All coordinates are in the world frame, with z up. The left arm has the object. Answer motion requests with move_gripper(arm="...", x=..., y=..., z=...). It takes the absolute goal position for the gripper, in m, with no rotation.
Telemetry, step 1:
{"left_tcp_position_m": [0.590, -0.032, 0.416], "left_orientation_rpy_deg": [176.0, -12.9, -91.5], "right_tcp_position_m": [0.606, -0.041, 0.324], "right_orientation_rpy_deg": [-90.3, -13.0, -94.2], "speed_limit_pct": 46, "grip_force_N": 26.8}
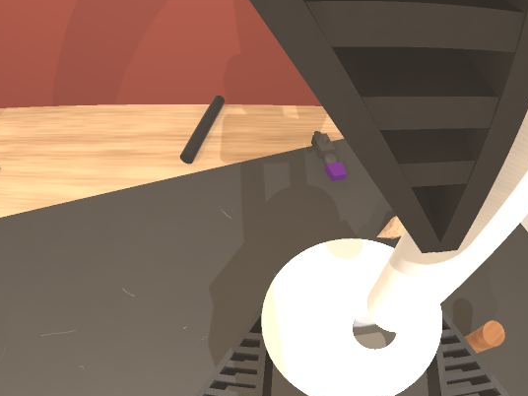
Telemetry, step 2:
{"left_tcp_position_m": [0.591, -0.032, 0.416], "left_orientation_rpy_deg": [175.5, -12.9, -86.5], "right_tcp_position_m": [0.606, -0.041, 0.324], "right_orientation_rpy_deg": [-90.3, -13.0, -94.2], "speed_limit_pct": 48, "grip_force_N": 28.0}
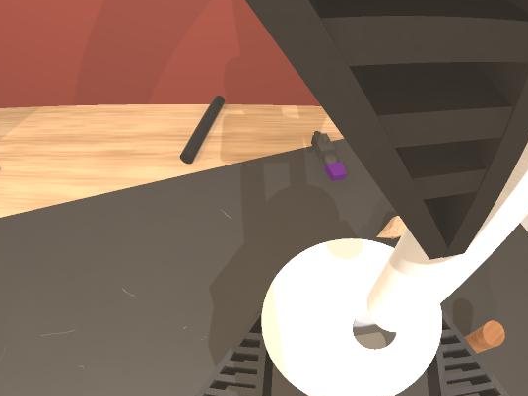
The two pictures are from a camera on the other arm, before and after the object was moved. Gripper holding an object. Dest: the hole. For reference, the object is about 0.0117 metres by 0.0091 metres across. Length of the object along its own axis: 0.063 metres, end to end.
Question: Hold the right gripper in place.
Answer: move_gripper(arm="right", x=0.606, y=-0.041, z=0.324)
